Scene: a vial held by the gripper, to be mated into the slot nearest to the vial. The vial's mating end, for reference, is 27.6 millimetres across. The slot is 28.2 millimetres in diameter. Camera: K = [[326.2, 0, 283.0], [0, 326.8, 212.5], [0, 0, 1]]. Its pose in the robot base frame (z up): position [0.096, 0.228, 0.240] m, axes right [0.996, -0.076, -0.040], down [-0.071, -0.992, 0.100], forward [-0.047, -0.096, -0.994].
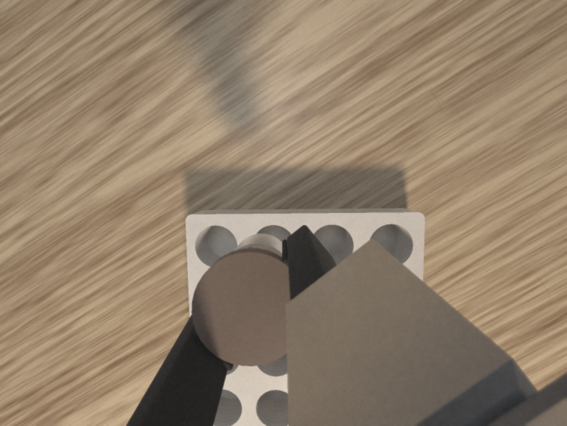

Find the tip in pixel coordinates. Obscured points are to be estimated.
[261, 261]
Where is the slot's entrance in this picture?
[273, 246]
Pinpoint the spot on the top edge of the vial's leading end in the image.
[261, 236]
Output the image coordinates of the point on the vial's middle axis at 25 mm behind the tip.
[258, 273]
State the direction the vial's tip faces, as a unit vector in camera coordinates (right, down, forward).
[-0.02, -0.06, 1.00]
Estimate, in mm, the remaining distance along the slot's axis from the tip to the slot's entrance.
Can't tell exactly when looking along the axis: about 44 to 66 mm. A look from the side would settle it.
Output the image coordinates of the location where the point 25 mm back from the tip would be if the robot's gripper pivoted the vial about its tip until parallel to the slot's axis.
[255, 276]
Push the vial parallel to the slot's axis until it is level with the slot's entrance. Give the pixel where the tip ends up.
[270, 241]
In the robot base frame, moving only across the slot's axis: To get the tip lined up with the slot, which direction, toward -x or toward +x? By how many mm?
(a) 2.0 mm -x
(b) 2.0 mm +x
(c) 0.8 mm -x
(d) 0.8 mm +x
b
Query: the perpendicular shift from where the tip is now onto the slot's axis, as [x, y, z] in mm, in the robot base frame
[2.0, -3.5, 0.0]
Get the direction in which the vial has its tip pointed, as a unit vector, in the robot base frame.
[-0.06, -0.04, -1.00]
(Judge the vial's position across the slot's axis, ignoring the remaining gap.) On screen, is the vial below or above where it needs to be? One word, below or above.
above
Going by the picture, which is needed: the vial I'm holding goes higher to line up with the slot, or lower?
lower
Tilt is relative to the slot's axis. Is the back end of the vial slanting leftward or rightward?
It slants rightward.
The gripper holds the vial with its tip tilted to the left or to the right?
The tip is tilted to the left.
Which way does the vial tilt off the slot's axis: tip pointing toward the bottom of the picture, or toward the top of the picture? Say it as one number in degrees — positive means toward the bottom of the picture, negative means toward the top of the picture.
2
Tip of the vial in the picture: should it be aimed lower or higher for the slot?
higher
